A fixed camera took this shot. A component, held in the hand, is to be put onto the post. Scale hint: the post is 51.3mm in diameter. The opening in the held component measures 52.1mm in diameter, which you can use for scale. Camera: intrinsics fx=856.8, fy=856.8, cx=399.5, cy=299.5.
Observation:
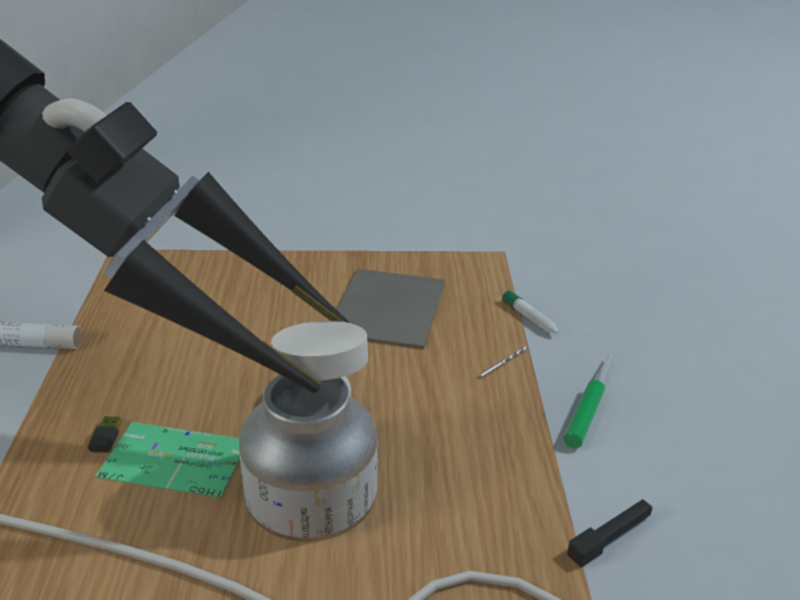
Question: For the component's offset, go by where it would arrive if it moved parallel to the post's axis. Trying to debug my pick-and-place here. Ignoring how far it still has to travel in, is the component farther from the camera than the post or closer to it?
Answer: Farther
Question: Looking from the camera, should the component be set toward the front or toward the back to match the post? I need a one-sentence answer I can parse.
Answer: It should be set toward the front.
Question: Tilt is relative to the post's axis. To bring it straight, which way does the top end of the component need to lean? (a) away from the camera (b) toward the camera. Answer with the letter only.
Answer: b
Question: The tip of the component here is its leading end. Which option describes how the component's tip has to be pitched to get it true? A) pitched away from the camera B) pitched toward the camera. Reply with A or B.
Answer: A
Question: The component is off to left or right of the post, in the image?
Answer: Right
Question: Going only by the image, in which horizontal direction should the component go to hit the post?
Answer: Leftward
